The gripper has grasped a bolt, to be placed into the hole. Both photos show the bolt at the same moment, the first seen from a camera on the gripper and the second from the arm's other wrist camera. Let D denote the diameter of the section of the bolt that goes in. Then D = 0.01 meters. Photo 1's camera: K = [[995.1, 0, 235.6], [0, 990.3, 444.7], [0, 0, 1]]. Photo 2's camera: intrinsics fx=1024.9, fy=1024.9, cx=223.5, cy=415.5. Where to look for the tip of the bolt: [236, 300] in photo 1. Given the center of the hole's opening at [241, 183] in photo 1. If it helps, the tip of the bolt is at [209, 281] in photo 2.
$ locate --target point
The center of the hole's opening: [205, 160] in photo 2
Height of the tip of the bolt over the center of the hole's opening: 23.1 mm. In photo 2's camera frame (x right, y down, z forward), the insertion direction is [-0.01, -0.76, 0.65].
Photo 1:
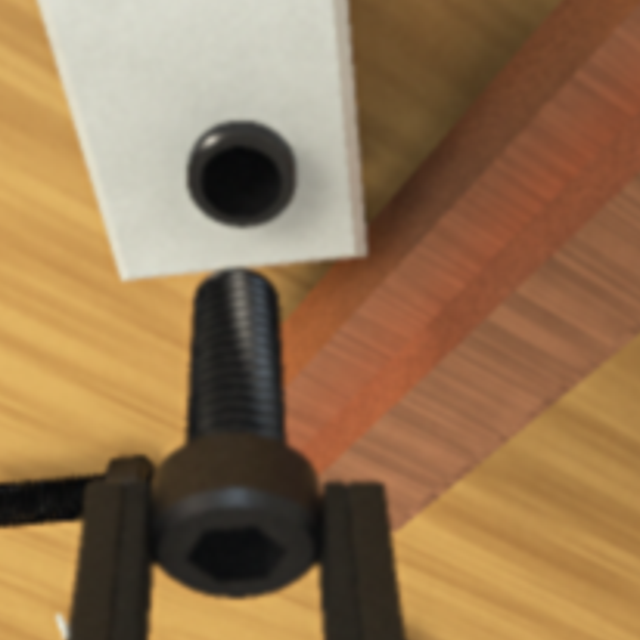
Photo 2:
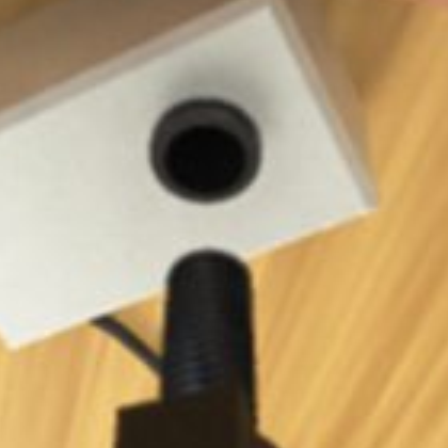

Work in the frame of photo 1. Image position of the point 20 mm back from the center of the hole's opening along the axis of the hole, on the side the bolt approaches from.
[233, 278]
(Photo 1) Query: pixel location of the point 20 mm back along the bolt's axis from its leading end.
[236, 428]
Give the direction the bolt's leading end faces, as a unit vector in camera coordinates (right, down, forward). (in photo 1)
[0.00, -0.73, 0.68]
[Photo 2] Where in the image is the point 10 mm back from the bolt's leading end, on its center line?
[208, 343]
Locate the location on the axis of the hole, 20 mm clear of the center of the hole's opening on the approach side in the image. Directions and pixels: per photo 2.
[205, 267]
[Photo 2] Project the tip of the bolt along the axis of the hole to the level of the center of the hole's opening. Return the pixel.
[209, 156]
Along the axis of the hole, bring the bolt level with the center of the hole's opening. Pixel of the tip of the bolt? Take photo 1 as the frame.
[244, 187]
